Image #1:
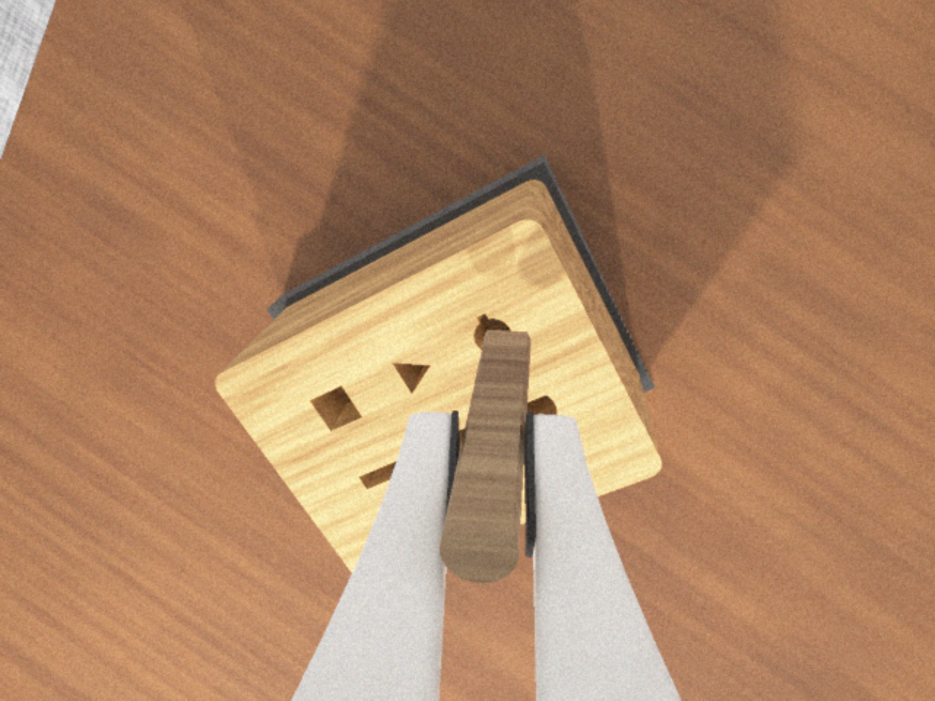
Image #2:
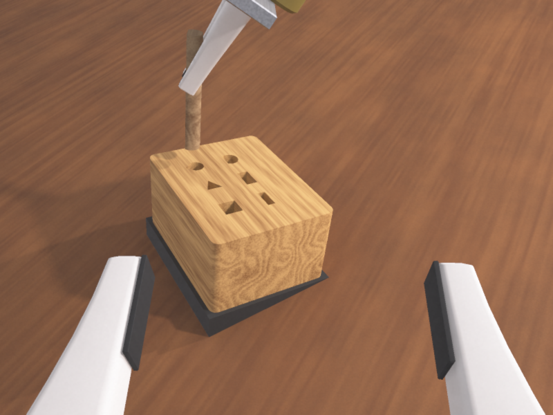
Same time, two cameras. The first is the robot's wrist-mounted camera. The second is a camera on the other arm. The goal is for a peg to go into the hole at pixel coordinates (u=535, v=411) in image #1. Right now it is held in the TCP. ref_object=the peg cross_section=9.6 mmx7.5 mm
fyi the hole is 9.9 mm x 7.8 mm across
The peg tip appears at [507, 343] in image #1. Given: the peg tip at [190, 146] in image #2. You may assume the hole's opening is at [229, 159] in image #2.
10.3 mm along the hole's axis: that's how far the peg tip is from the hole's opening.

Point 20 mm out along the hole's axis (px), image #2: [231, 127]
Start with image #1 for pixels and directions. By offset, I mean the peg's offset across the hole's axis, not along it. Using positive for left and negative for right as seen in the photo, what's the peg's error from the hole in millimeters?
+7 mm
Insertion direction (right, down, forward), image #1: [0.11, -0.41, 0.91]
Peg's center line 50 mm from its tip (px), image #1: [486, 494]
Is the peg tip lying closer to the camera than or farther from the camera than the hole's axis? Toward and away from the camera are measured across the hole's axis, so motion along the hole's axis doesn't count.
Closer
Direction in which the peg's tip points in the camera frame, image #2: [-0.10, 0.82, 0.57]
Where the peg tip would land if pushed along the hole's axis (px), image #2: [190, 162]
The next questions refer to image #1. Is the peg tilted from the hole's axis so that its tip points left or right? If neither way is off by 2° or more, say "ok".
ok
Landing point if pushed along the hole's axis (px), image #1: [510, 324]
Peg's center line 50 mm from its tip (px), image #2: [192, 56]
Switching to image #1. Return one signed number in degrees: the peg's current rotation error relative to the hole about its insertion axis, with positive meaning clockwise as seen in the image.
29.2
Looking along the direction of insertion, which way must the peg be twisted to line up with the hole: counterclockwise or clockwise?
counterclockwise
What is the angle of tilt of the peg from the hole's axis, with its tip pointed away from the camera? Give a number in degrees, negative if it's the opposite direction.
-0.7
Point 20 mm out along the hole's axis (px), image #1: [532, 460]
